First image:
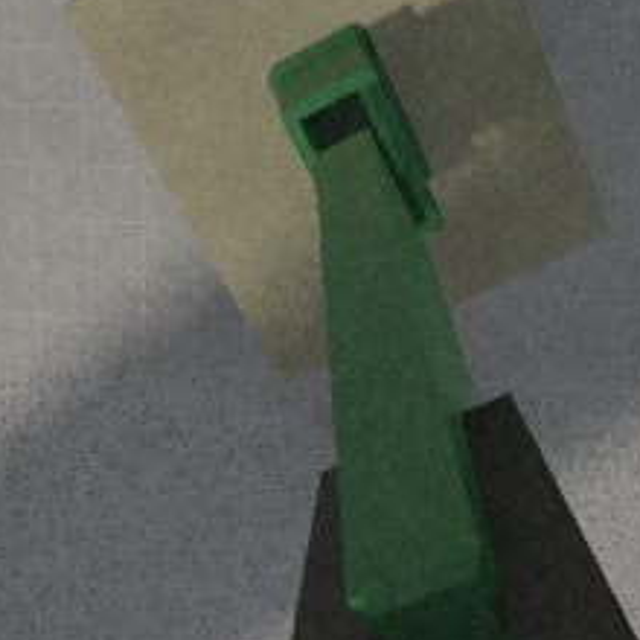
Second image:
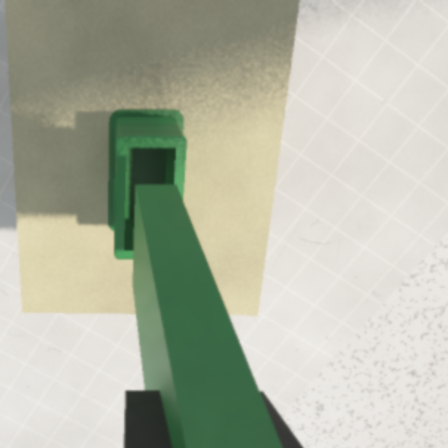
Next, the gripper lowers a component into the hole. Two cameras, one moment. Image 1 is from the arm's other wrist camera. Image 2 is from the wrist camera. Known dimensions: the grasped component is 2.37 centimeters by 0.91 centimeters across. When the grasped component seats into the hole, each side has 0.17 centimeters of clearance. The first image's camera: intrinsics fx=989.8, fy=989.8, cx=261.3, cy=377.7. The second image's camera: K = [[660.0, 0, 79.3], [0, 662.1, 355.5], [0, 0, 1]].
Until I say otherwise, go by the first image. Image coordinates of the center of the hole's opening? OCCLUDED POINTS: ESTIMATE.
[364, 171]
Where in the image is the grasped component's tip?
[374, 207]
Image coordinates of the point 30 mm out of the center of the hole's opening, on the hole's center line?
[382, 231]
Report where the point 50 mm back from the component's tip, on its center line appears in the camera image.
[408, 358]
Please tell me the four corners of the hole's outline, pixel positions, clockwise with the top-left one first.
[298, 120], [363, 85], [428, 220], [365, 251]
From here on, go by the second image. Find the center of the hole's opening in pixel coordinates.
[149, 201]
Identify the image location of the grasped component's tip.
[153, 235]
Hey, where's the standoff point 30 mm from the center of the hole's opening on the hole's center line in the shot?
[155, 238]
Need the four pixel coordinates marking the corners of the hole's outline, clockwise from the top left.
[126, 147], [176, 147], [170, 251], [124, 250]
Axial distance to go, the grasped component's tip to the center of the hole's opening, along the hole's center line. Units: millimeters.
23.0 mm
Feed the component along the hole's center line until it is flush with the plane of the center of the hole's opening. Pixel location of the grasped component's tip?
[148, 207]
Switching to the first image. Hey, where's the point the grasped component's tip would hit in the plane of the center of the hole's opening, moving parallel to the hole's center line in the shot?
[361, 164]
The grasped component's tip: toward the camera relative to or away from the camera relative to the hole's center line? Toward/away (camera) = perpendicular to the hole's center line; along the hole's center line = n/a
Toward
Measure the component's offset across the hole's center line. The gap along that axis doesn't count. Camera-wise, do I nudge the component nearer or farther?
farther
